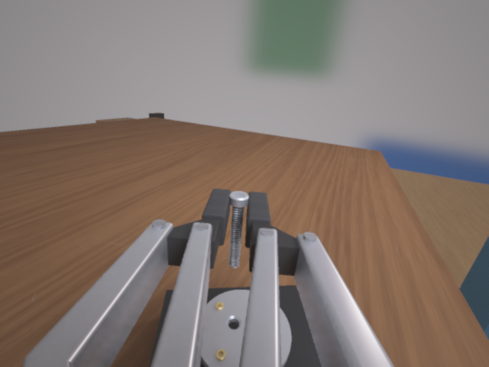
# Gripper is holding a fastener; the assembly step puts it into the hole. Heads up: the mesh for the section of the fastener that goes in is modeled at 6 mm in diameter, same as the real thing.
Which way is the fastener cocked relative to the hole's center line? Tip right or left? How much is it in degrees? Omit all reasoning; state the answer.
0 degrees
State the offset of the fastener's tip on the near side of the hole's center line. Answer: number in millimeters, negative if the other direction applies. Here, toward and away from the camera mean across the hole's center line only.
-1
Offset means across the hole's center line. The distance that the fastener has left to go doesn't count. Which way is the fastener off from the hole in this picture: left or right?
left
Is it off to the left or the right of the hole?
left
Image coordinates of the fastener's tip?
(233, 264)
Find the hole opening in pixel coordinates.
(233, 322)
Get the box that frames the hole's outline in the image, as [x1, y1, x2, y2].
[228, 317, 239, 328]
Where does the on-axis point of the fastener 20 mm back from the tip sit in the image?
(236, 234)
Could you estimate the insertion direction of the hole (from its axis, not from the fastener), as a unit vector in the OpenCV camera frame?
[-0.08, 0.92, 0.37]
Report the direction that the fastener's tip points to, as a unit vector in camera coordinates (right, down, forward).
[-0.08, 0.91, 0.40]
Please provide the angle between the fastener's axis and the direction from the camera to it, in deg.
47
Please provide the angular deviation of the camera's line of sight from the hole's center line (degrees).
37
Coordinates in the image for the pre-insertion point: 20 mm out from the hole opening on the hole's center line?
(235, 298)
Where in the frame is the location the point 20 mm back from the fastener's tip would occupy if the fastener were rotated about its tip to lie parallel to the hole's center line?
(236, 234)
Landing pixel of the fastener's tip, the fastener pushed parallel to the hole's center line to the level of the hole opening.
(229, 321)
